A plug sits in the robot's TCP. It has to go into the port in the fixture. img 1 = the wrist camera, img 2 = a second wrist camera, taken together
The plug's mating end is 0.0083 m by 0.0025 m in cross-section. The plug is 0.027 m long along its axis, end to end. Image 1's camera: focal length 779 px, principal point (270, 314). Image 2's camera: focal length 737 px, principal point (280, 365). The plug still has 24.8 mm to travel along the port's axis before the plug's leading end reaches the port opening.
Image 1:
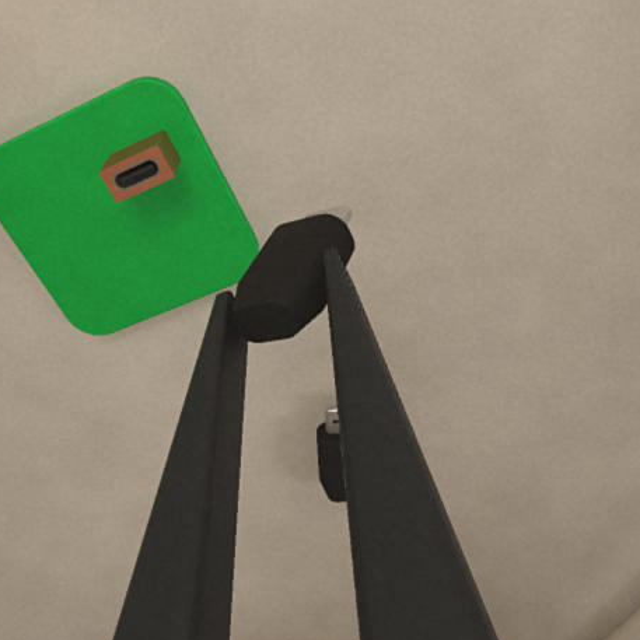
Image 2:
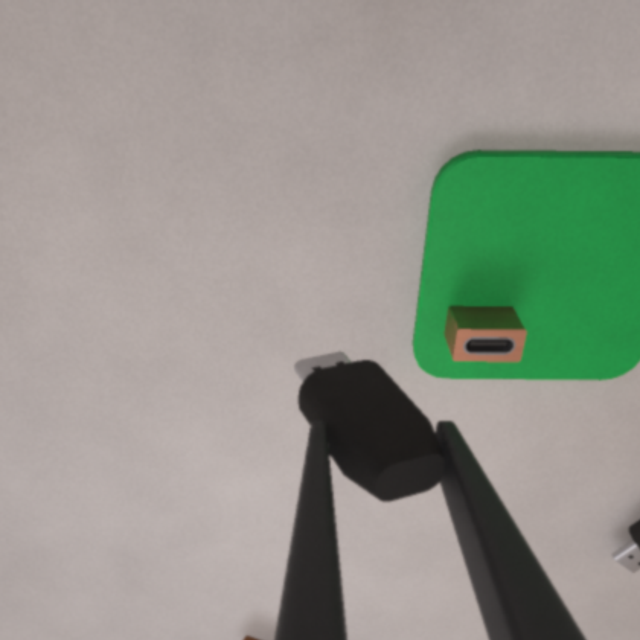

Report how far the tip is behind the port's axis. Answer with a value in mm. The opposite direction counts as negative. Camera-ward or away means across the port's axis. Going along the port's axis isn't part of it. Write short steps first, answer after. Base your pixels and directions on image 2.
Image 2: tip at (319, 361), port at (489, 345)
Image 1: tip at (328, 215), port at (136, 174)
Let g be the gap along the axis, d the offset away from image 2's camera, and s the offset to the right in image 2
s ≈ -27.0 mm
In image 2 it looks -7.5 mm out along the axis: 0.56 g + 0.81 d + 0.14 s = -7.5
In image 1 it looks 28.5 mm across the axis (right is positive): -0.96 d - 0.28 s = 28.5
Solving: g = 24.9 mm, d = -21.8 mm
Final answer: -21.8
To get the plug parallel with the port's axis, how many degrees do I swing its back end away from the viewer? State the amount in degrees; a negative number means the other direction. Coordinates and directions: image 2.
-7
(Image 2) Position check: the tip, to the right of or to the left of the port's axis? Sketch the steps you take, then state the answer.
Tip at (319, 361), port at (489, 345)
Gap along the axis ≈ 24.8 mm
Pushed straight in, it lands at (313, 285)
Its miss has a component of 152.8 px to the left
Scale that way ≈ 5.67 px/mm
Offset = 152.8 / 5.67 = 26.9 mm
Final answer: Left
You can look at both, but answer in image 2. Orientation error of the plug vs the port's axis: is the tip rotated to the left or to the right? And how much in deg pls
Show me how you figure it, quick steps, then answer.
Tip at (319, 361)
20 mm back along its center line: (382, 442)
If it were straight, that would be at (325, 448)
The difference has a component of 54.3 px to the right
At about 8.0 px/mm, that's 54.3 / 8.0 = 6.8 mm
Its back end leans asin(6.8 / 20) = 20° that way, so its tip points to the left
Final answer: 20° left
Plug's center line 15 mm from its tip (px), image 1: (295, 270)
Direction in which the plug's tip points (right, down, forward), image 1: [0.36, -0.60, 0.71]
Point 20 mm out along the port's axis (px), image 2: (518, 410)
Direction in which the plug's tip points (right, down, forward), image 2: [-0.35, -0.51, 0.78]
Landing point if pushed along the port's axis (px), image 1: (324, 160)
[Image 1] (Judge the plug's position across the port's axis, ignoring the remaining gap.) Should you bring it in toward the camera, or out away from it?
Out away from it
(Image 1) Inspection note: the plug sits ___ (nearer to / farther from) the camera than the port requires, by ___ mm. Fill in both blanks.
Nearer to, 11.1 mm
